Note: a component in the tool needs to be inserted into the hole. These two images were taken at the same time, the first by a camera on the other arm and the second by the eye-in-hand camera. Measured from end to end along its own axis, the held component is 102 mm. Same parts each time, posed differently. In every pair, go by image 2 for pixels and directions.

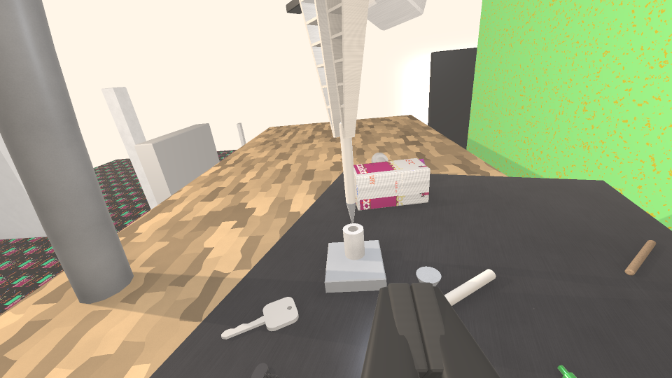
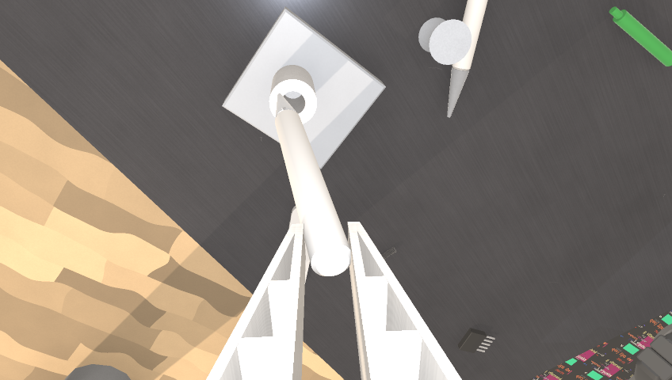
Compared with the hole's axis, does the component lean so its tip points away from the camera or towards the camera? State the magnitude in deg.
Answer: towards, 5°
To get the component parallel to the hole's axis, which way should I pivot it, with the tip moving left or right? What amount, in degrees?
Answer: right, 8°
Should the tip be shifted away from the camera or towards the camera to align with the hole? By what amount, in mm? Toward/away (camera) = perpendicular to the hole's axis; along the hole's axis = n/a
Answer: away, 3.6 mm
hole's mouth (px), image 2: (293, 103)

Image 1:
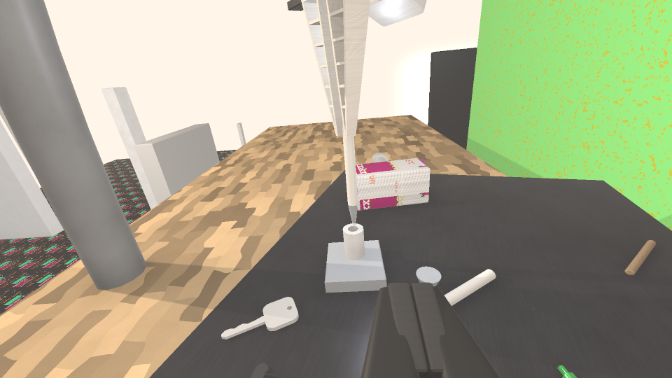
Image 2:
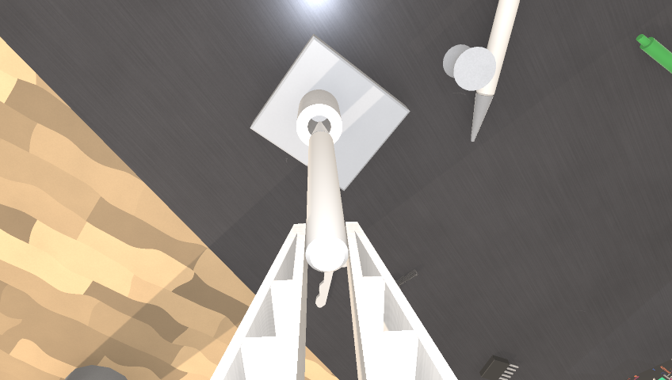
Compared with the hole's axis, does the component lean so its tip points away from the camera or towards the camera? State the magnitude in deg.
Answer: 0°
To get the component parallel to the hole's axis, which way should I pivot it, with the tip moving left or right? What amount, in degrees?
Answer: 0°
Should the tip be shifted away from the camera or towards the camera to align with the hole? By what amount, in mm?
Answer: away, 1.6 mm
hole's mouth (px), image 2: (319, 126)

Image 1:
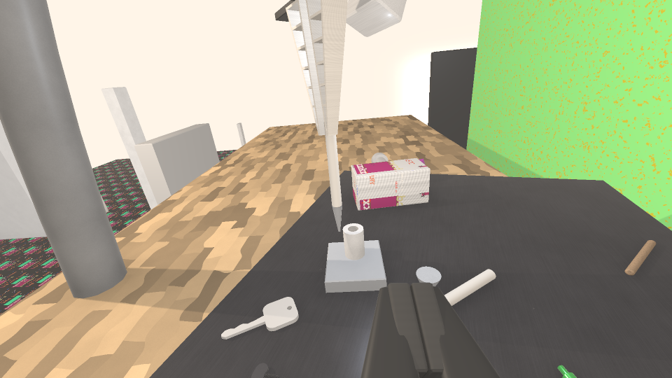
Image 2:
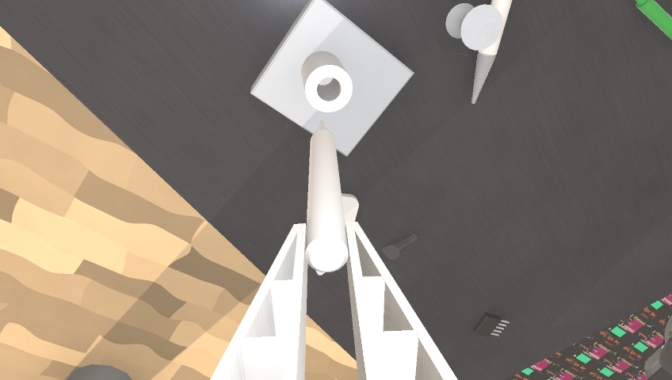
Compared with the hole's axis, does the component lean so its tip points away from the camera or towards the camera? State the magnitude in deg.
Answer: away, 5°
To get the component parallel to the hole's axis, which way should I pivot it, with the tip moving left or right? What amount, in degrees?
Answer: left, 4°
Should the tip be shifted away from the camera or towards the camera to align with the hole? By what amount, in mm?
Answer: towards, 12.2 mm
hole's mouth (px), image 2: (329, 89)

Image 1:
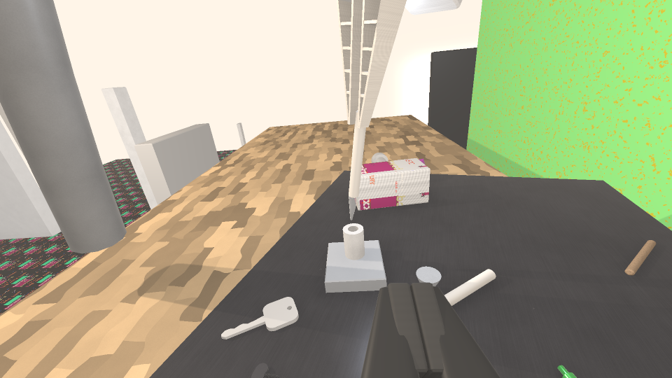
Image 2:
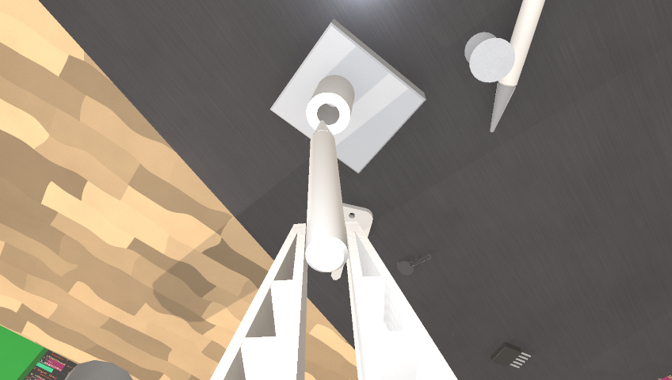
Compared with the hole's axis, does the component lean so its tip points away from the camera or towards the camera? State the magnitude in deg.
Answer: away, 7°
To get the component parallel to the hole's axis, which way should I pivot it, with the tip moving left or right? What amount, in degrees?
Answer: right, 6°
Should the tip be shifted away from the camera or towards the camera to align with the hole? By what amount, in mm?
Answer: towards, 0.8 mm
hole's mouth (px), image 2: (328, 114)

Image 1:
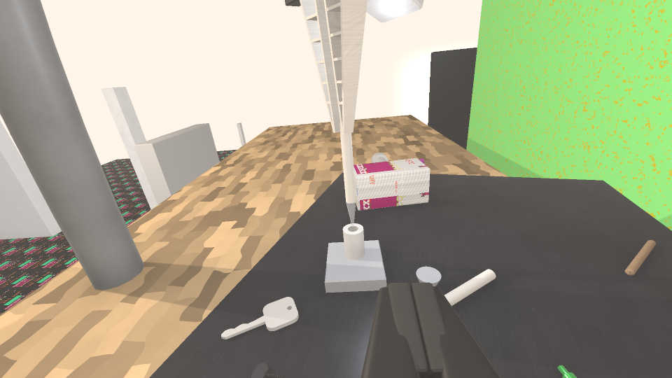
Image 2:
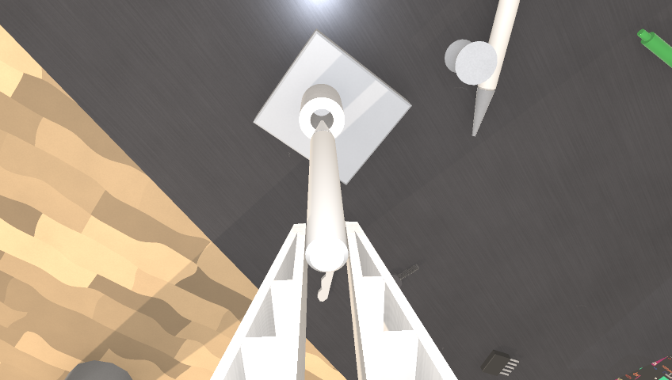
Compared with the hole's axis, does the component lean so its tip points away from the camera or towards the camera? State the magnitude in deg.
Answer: 0°
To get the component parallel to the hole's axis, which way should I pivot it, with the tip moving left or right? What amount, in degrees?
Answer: 0°
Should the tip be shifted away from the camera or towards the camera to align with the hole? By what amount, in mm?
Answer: 0.0 mm
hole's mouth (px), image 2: (322, 120)

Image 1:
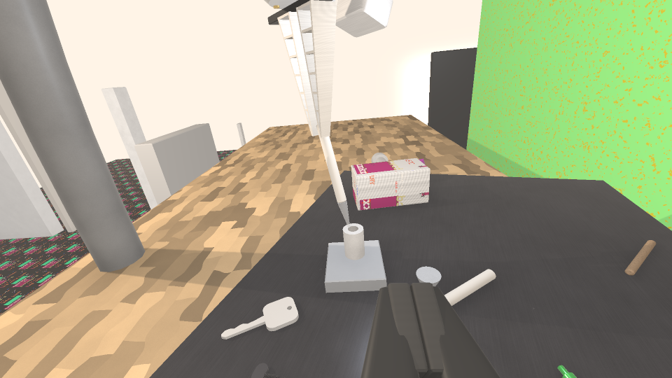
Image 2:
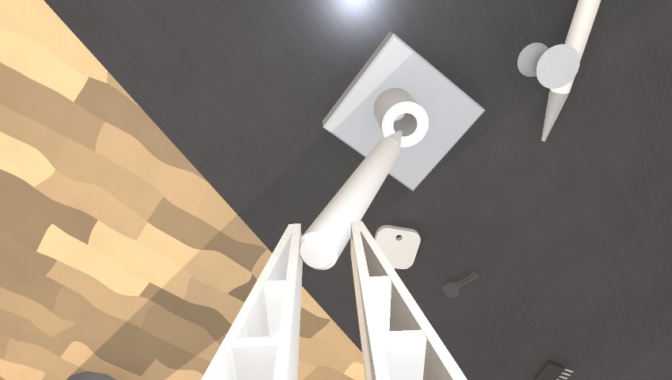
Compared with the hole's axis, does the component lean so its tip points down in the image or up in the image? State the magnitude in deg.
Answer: down, 1°
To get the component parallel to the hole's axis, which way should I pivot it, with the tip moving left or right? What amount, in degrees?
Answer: left, 20°
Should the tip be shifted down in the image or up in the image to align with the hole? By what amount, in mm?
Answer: up, 2.7 mm
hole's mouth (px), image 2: (405, 124)
